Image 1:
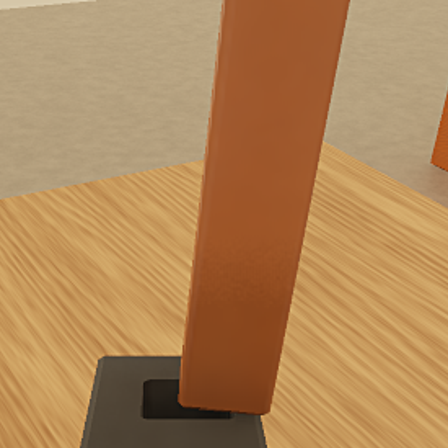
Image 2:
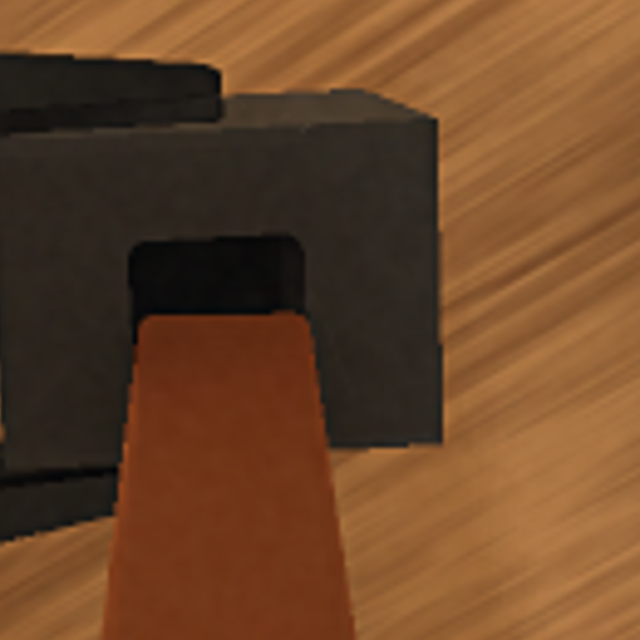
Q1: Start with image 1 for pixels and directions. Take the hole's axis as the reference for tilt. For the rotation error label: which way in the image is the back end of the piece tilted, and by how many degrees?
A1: Right, 5.9°
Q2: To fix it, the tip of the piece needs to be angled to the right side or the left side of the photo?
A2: It needs to be angled to the right side.
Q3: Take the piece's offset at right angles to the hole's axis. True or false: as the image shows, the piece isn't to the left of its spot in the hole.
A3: True
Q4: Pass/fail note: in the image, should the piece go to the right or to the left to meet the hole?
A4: To the left
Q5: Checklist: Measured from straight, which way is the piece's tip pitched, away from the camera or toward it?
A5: The tip is pitched 3.3° away from the camera.
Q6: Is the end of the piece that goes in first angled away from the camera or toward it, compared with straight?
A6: away
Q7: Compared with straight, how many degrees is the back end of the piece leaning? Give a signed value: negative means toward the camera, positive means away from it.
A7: -3.3°
